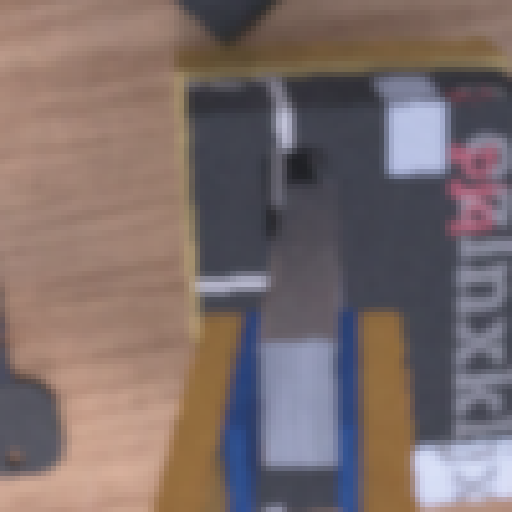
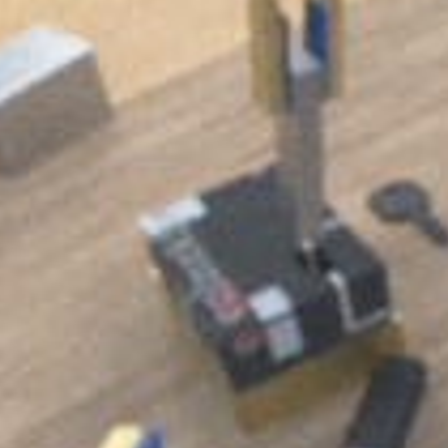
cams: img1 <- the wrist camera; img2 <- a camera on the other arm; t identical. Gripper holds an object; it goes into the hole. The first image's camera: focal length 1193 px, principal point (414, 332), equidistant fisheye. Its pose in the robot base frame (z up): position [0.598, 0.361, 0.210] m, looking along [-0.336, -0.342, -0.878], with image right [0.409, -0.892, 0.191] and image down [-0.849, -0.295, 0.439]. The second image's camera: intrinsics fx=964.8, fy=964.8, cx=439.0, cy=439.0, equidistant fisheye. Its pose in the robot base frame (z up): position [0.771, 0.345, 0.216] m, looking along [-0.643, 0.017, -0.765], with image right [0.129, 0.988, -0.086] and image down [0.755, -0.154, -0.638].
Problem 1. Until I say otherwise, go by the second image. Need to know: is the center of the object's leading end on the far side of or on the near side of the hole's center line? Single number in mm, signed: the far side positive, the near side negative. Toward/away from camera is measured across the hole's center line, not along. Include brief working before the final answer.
The second image: tip at (302, 229), hole at (316, 261)
The first image: tip at (313, 231), hole at (295, 196)
Let g be the gap along the axis, d the offset away from the second image's camera, and s the offset to the right in the second image
s ≈ -1.6 mm
In the second image it looks 10.1 mm out along the axis: 0.79 g + 0.62 d = 10.1
In the first image it looks 1.1 mm across the axis (right is positive): -0.53 d - 0.85 s = 1.1
Solving: g = 12.4 mm, d = 0.5 mm
Answer: 0.5
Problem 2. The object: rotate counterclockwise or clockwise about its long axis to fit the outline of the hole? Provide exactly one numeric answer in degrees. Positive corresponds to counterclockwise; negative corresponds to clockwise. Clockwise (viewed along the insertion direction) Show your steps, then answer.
Across its tip, its midline runs from (291, 232) to (314, 225)
Matched to the hole, that would run from (291, 232) to (314, 225)
So it's rolled about 0°
Answer: 0
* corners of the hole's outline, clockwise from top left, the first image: (263, 150), (324, 146), (325, 240), (267, 244)
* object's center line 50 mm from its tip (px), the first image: (300, 389)
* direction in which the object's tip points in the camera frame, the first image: [-0.05, -0.41, 0.91]
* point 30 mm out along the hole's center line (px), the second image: (297, 178)
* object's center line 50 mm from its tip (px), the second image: (297, 72)
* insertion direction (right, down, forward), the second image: [0.09, 0.64, 0.77]
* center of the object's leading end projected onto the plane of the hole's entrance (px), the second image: (310, 261)
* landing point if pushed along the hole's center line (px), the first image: (304, 202)
